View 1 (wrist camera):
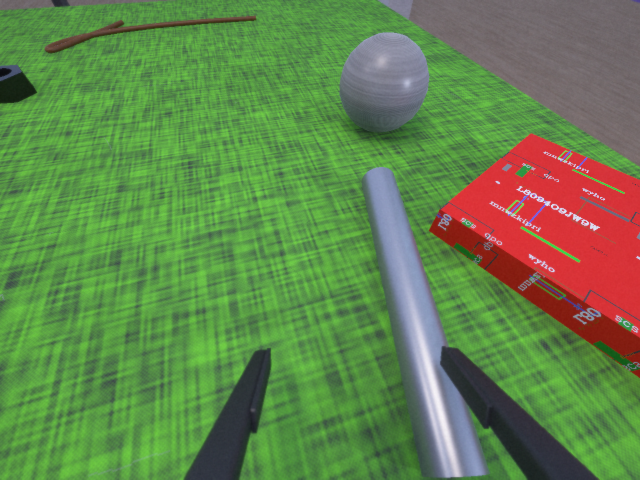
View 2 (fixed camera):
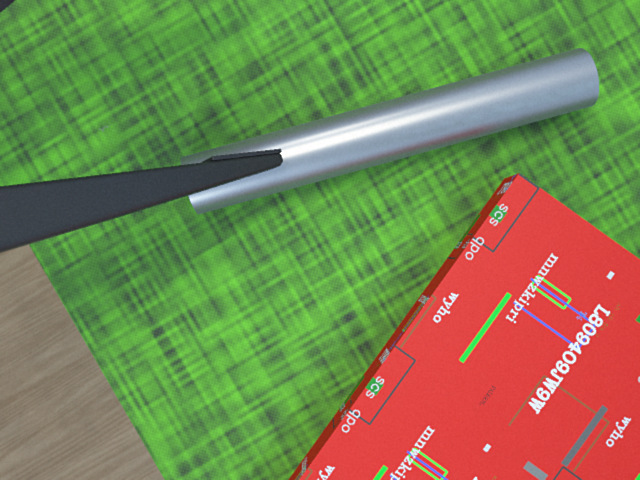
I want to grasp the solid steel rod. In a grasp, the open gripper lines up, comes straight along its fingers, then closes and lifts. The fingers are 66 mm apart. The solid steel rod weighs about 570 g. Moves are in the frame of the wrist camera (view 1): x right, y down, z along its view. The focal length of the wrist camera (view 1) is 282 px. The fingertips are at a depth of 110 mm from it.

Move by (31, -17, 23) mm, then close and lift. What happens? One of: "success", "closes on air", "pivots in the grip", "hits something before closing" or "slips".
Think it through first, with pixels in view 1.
Open fingertips: (345, 300) and (485, 299)
Their height above the table: 25 mm
Way in: clear.
The fingers overlap it by 2 mm from their tips.
They meet a corner or a slope.
That's too steep for friction to hold.
Answer: slips
